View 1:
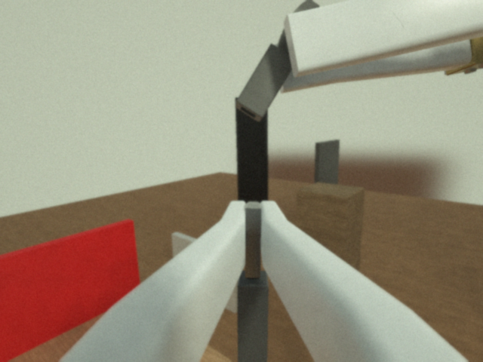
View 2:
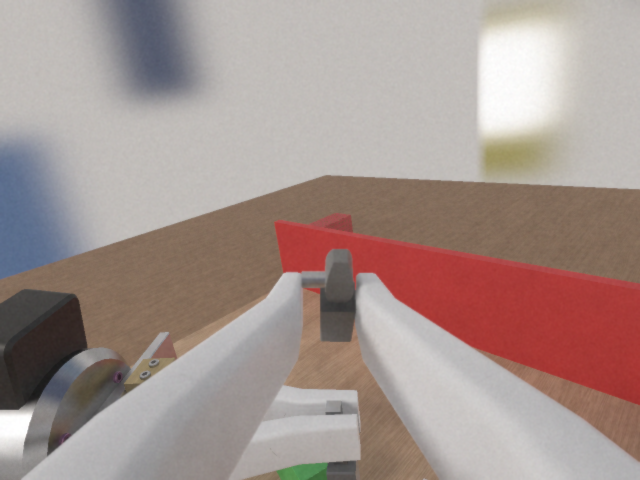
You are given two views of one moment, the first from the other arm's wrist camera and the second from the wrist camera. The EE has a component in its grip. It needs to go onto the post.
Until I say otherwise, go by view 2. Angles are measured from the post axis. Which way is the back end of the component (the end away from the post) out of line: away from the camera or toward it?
Toward it
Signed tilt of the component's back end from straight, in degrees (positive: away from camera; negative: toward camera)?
-32.6°
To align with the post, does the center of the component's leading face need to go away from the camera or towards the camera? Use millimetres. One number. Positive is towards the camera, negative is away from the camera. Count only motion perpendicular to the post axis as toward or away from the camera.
1
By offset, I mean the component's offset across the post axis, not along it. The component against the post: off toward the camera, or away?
away
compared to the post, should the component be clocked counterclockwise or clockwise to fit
clockwise
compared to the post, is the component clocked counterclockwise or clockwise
counterclockwise
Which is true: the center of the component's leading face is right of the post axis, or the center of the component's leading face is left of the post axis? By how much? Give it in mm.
Right, 5 mm
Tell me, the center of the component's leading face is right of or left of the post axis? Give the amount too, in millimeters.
Right, 5 mm
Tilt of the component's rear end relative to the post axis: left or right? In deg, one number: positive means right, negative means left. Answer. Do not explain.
4.2
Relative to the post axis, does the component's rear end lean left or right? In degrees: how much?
Right, 4.2°
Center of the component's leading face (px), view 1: (248, 112)
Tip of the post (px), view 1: (253, 202)
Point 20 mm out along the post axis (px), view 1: (253, 148)
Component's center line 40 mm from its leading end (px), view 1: (306, 16)
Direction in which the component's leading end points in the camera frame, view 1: [-0.52, 0.85, 0.03]
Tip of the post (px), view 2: (332, 403)
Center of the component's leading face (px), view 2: (335, 327)
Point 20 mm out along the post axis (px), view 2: (326, 360)
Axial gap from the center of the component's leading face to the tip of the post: 33 mm
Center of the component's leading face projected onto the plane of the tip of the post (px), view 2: (345, 399)
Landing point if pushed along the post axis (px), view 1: (247, 199)
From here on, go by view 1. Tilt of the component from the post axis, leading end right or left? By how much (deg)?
Left, 31.2°
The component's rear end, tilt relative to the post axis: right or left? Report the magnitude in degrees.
Right, 31.2°
